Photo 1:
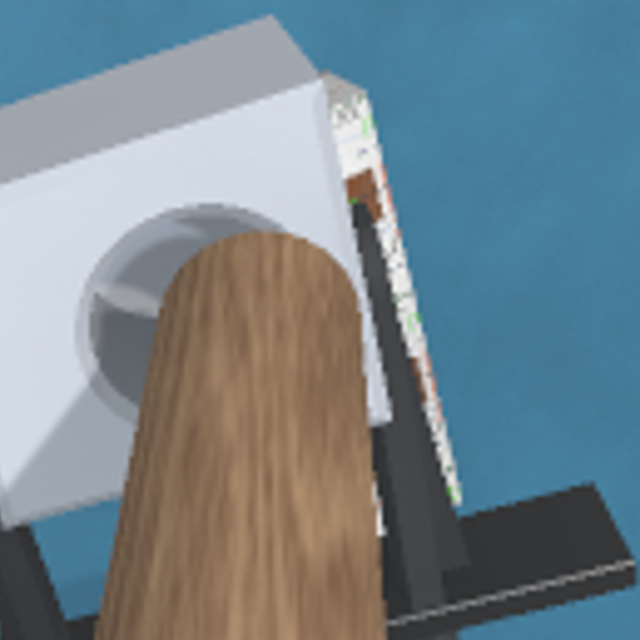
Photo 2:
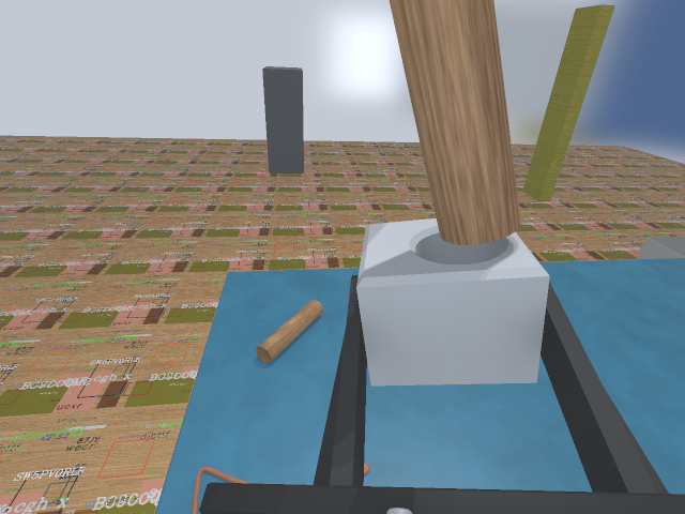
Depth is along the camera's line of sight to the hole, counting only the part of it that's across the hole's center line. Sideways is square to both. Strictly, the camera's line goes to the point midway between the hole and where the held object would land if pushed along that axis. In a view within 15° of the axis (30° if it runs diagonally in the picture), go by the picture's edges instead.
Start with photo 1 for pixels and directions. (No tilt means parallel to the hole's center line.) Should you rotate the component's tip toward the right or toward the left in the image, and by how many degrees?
Toward the left, 9°
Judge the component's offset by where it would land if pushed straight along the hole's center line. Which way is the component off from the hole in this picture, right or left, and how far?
Right, 7 mm
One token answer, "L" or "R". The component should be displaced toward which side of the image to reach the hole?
L
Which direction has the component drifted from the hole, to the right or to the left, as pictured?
It has drifted to the right.
